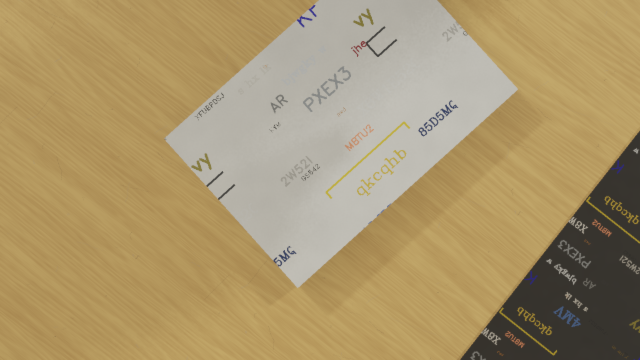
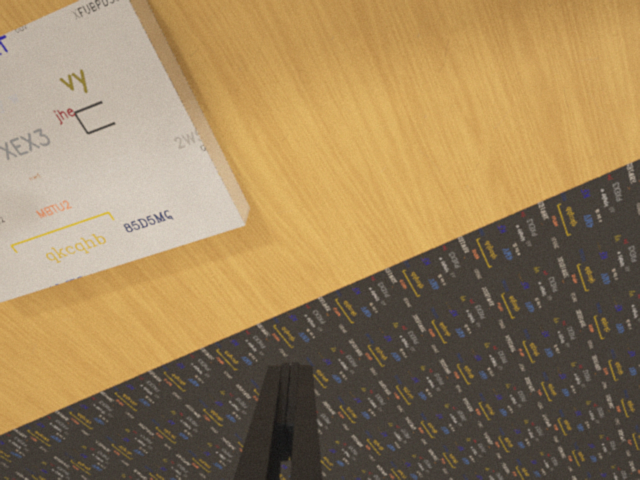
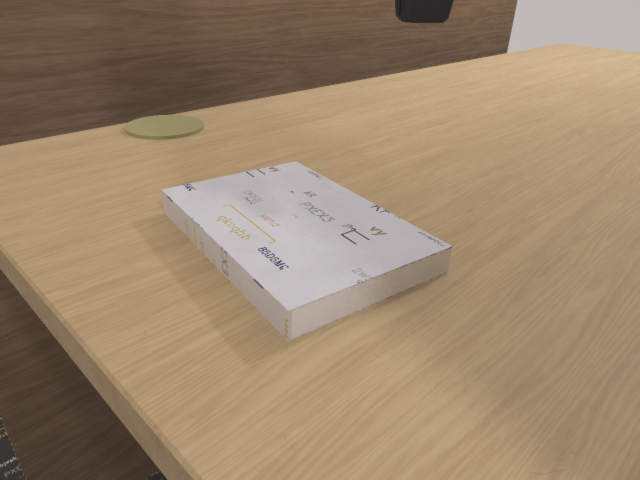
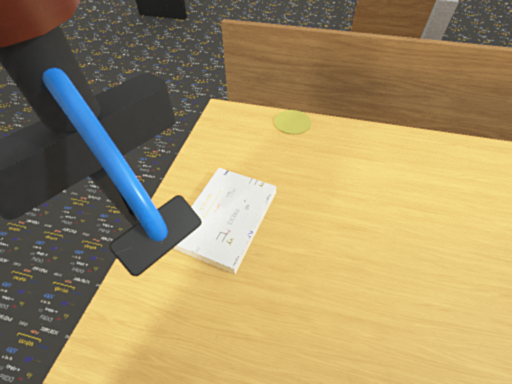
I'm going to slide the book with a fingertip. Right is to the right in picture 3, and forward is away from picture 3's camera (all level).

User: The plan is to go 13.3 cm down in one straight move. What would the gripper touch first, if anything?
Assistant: Nothing
